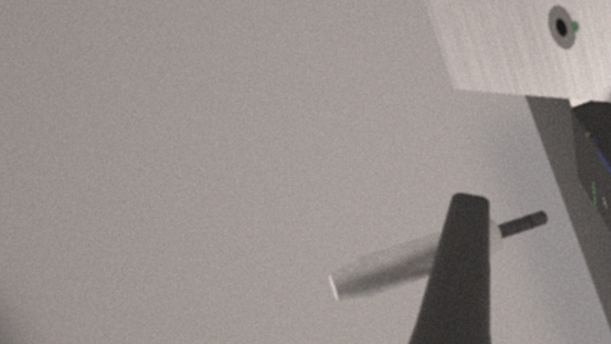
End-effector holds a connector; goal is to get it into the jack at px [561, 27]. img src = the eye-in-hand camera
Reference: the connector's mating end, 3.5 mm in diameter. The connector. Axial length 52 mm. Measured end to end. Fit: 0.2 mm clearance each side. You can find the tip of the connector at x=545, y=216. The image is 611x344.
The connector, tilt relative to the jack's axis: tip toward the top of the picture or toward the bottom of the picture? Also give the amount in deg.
down, 9°

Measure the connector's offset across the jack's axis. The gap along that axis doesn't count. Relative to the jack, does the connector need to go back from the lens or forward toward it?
Forward toward the lens, 25 mm.

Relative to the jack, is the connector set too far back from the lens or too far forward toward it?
Too far back from the lens, 25 mm.

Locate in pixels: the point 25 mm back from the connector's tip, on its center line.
x=450, y=248

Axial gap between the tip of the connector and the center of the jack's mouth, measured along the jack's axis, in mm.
9 mm

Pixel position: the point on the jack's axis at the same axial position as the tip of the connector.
x=524, y=43

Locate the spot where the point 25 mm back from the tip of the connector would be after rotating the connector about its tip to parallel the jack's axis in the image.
x=457, y=264

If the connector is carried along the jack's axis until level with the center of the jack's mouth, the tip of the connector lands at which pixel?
x=575, y=200

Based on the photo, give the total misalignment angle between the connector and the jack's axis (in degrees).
9°
